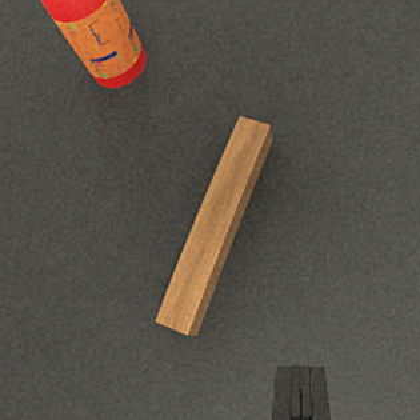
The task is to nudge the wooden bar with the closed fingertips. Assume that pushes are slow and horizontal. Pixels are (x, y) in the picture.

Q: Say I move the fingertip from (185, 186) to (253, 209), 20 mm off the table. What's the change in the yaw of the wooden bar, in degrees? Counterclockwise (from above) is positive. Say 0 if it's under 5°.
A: -29
